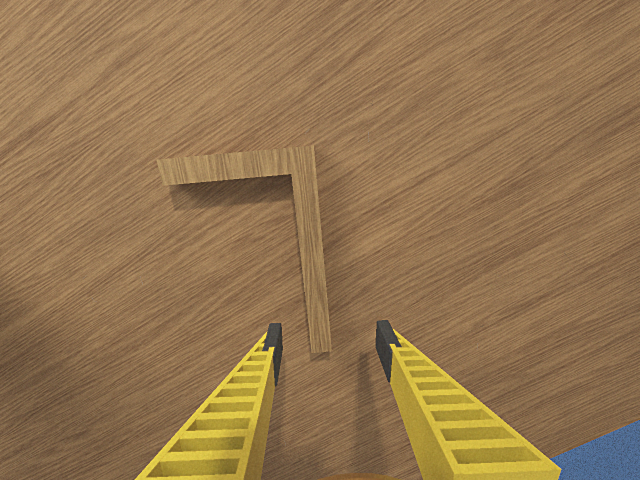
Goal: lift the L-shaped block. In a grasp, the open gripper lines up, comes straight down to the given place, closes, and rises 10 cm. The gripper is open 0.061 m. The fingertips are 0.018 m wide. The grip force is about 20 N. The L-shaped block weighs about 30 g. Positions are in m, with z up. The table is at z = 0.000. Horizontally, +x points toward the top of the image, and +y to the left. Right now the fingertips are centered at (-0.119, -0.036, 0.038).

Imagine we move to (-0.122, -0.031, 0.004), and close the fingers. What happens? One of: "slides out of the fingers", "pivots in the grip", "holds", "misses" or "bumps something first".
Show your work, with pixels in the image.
Open fingertips: (281, 311) and (359, 309)
Their height above the table: 0.004 m
Way in: clear.
The fingers overlap it by 0.010 m from their tips.
Width at the pads: 0.017 m
Once gripped, the pads press on it head-on.
Weight: about 30 g
Center of mass: (284, 228), 0.072 m horizontally from the middle of where it's gripped
The pads can hold that.
Answer: holds

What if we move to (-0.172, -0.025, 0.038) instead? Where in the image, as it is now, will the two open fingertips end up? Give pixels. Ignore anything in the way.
(269, 401) and (356, 398)

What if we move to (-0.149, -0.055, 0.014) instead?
(311, 350) and (389, 348)

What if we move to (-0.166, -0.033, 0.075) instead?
(273, 449) and (381, 445)

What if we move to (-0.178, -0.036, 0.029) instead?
(286, 397) and (368, 394)

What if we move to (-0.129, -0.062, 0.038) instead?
(323, 347) and (413, 345)

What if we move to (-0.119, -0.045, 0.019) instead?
(297, 319) and (381, 317)
